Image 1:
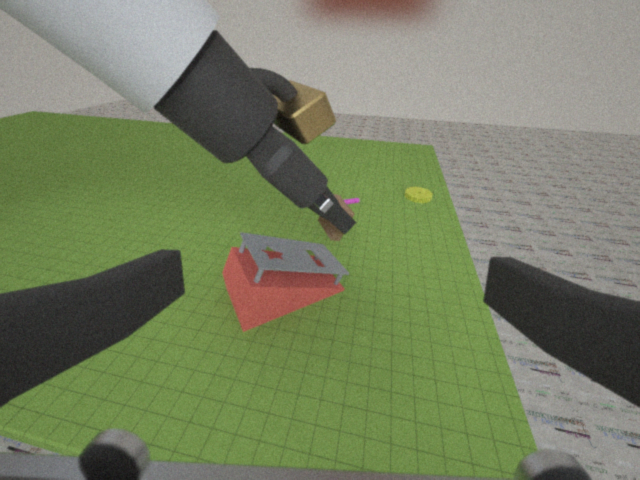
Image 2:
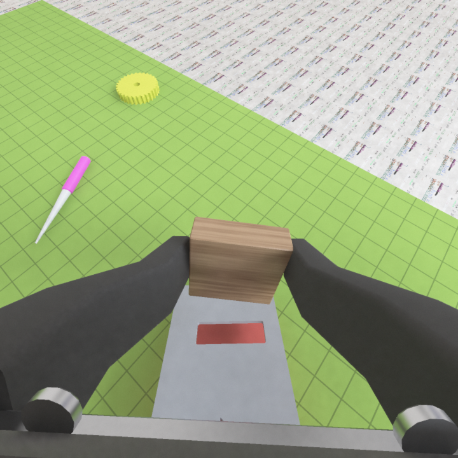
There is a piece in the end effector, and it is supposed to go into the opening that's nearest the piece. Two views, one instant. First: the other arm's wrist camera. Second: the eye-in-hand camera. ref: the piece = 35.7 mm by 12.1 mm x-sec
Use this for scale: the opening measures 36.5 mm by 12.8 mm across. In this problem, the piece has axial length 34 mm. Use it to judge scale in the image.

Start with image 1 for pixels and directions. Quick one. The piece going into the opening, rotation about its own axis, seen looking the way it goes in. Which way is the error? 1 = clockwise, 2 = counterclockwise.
1
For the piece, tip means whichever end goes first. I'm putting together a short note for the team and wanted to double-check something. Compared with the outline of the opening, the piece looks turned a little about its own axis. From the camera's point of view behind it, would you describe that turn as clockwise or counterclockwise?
Clockwise
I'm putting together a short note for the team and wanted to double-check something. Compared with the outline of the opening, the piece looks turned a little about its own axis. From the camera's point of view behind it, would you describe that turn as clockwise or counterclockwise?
Clockwise
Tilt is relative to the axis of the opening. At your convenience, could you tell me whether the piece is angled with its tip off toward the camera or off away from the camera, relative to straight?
Away
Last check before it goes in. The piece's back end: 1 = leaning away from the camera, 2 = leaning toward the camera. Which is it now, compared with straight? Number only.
2
